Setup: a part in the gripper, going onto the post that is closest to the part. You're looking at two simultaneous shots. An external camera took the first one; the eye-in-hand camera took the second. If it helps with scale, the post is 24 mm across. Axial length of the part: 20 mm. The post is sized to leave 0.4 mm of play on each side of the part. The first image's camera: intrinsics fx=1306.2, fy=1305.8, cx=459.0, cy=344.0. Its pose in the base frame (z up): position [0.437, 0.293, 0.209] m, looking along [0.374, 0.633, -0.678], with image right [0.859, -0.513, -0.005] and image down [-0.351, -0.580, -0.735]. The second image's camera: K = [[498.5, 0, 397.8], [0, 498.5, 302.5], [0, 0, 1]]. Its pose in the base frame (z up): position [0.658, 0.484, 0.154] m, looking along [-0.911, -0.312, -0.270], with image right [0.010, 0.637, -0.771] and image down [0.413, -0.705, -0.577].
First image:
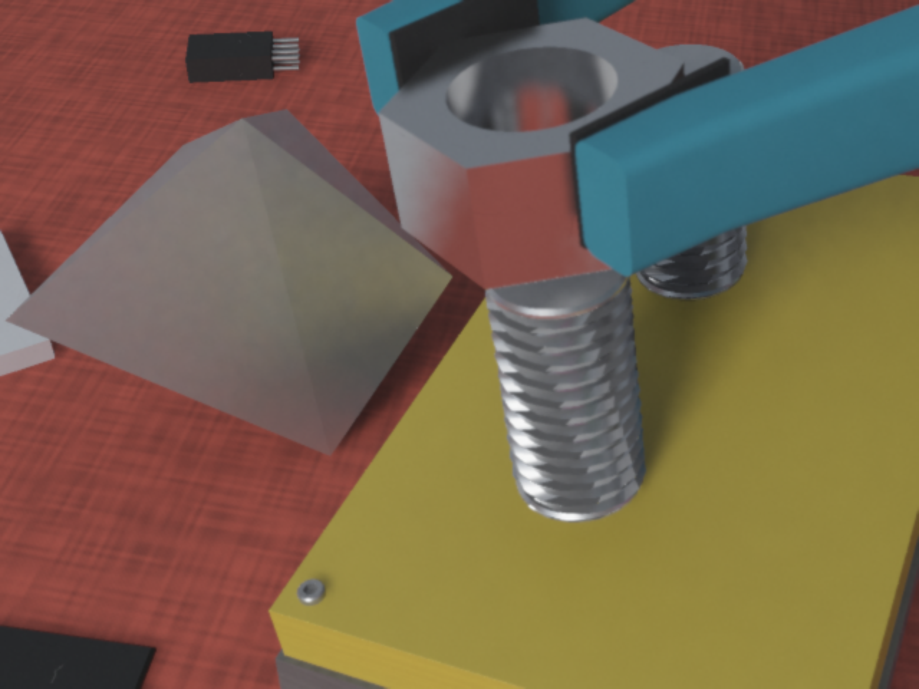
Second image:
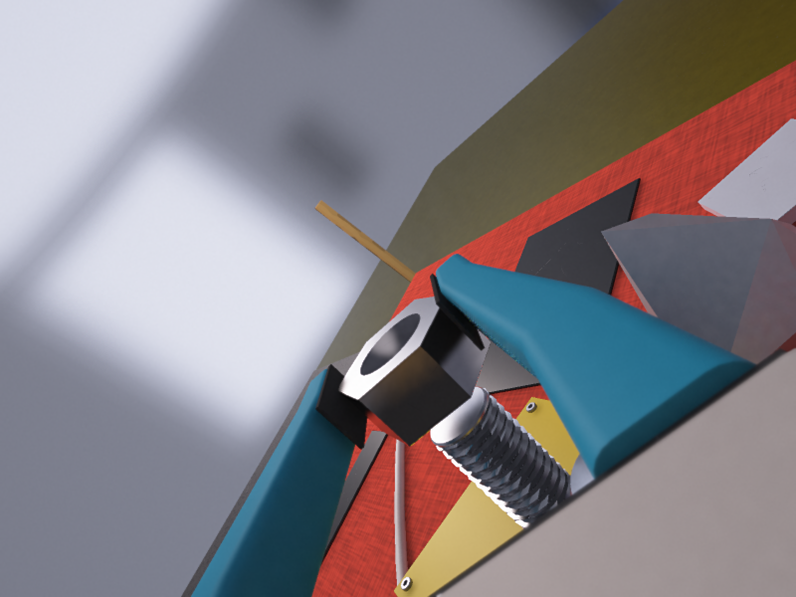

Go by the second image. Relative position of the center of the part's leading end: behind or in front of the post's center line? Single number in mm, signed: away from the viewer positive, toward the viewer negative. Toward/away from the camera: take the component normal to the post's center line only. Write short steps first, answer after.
The second image: leading end at [435, 388], post at [456, 413]
The first image: leading end at [544, 206], post at [555, 267]
Let g be the gap along the axis, d the offset away from the second image's camera, and s the offset downward in the second image
s ≈ -0.9 mm
In the second image it looks 9.8 mm out along the axis: 0.89 g + 0.45 d = 9.8
In the first image it looks 9.5 mm out along the axis: 0.81 g - 0.46 d - 0.37 s = 9.5
Solving: g = 11.2 mm, d = -0.3 mm
Final answer: -0.3

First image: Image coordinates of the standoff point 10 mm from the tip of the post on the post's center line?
[549, 214]

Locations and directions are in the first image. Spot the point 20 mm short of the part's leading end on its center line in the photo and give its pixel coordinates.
[531, 89]

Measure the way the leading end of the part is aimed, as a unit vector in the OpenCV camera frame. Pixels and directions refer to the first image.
[0.14, 0.77, 0.62]

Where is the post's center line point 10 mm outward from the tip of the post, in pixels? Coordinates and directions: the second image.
[435, 393]

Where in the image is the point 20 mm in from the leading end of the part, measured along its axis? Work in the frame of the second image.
[390, 344]

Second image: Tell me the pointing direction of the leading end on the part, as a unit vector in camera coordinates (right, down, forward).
[0.69, 0.69, 0.23]

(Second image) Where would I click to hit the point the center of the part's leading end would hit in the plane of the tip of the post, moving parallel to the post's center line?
[459, 412]

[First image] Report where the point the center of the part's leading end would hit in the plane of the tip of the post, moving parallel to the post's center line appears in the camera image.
[551, 264]
